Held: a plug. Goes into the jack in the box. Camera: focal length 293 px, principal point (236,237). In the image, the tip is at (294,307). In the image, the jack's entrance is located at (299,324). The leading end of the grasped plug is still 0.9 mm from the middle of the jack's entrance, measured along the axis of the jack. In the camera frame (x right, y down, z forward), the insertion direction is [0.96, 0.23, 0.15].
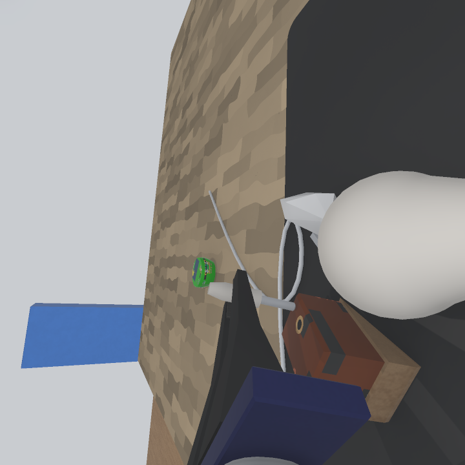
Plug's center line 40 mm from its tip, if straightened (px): (213,290)
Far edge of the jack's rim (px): (297,324)
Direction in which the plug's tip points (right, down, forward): [0.96, 0.24, 0.15]
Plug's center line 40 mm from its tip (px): (214,289)
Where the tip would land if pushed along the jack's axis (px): (296,307)
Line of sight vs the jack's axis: 67 deg

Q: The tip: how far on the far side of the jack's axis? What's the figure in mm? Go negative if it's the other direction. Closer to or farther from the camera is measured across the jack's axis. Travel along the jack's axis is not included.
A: +6.8

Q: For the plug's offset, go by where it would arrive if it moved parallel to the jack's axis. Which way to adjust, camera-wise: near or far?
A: Near.
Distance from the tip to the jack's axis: 10.1 mm
